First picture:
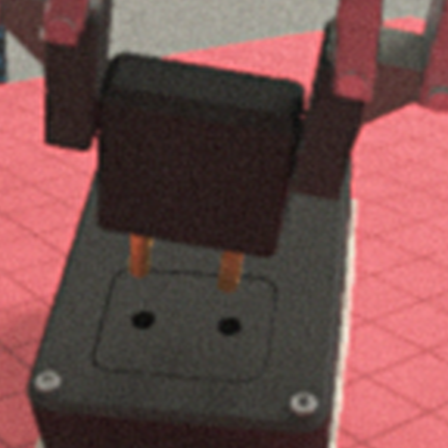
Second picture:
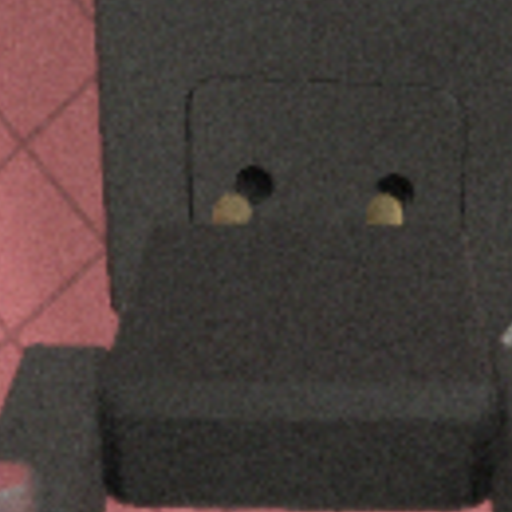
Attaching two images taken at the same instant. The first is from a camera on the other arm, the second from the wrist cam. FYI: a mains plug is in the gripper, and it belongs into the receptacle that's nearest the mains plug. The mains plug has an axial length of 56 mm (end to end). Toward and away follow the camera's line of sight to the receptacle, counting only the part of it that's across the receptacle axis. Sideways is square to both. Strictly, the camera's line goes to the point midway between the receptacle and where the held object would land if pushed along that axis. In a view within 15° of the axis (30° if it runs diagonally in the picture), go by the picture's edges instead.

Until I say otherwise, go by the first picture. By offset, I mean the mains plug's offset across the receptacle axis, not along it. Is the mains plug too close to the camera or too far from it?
Too far

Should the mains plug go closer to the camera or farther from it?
Closer

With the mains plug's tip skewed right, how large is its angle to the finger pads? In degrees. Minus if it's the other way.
+1

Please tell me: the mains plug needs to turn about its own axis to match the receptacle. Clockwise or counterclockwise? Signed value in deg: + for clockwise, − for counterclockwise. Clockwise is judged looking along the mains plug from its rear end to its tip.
0

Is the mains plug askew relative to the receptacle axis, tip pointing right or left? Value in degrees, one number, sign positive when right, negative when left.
-8

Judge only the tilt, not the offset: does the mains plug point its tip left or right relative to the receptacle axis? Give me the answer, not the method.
Left

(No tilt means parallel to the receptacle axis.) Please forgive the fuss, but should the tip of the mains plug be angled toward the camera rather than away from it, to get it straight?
Yes

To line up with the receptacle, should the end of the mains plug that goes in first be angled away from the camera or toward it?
toward
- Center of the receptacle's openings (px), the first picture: (186, 323)
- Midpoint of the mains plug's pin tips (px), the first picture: (183, 279)
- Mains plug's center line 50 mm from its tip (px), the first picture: (202, 105)
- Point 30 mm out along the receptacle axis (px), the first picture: (174, 225)
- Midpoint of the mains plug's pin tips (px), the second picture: (308, 209)
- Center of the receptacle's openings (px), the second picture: (323, 189)
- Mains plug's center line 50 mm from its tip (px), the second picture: (297, 429)
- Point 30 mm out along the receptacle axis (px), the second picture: (281, 281)
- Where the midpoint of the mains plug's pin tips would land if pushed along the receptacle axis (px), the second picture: (323, 175)
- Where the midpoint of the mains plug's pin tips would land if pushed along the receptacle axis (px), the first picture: (187, 316)

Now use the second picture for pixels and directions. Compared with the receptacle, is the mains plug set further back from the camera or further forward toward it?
Further forward
